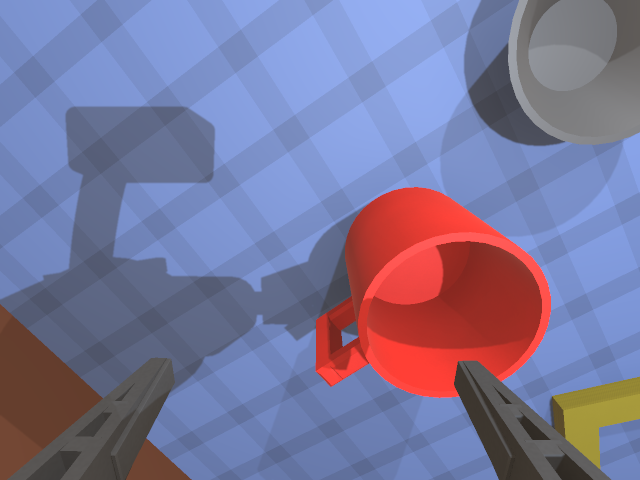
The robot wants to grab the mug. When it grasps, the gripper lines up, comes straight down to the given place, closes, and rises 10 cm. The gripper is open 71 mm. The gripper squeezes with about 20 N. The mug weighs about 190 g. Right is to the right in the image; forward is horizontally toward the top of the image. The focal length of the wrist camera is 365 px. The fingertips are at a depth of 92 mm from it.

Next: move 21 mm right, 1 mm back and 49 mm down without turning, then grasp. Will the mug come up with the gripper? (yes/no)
no

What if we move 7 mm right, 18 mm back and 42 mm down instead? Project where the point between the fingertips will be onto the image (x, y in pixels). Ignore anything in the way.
(334, 334)

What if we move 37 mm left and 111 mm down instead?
(248, 229)

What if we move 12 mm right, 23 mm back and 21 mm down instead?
(353, 384)

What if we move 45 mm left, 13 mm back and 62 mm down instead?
(209, 294)

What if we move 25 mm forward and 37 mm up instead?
(311, 411)

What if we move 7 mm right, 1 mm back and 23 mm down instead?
(336, 322)
